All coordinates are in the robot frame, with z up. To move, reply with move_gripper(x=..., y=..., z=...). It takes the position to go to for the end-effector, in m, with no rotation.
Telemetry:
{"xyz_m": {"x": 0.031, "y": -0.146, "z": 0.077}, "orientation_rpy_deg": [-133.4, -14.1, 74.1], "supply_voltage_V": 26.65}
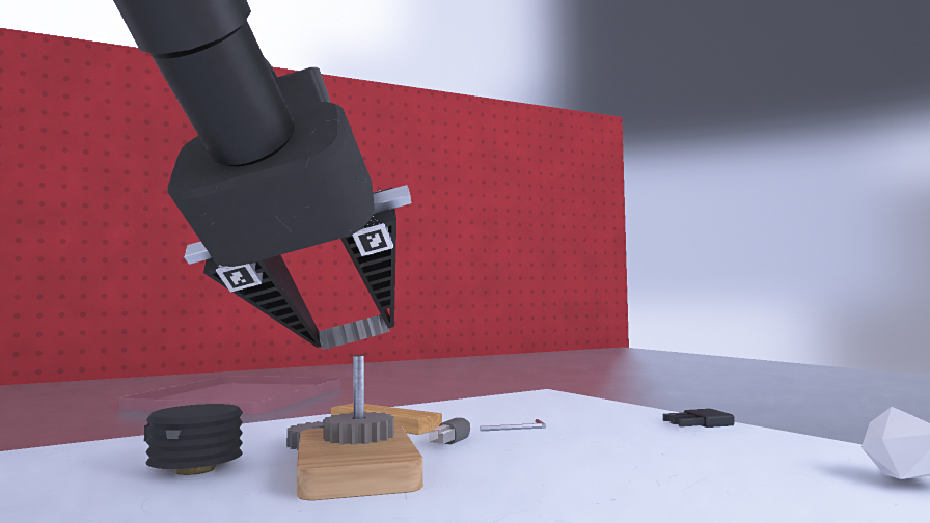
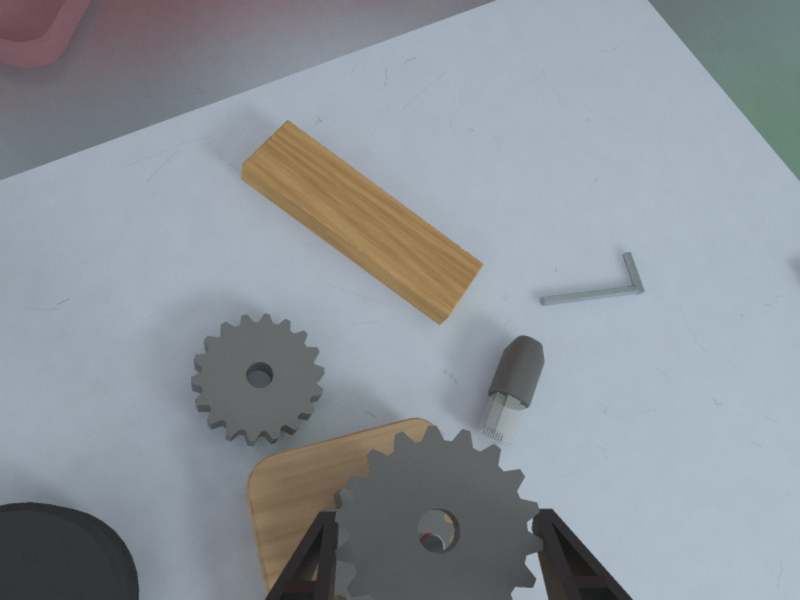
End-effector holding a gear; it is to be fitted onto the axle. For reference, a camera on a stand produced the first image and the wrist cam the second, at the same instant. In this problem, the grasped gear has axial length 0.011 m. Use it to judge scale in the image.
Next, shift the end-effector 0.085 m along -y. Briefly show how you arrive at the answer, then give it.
Now at {"x": 0.031, "y": -0.146, "z": 0.077}
Move by {"x": 0.000, "y": -0.085, "z": 0.000}
x: 0.031 + 0.000 = 0.031
y: -0.146 - 0.085 = -0.231
z: 0.077 + 0.000 = 0.077
Final answer: move_gripper(x=0.031, y=-0.231, z=0.077)
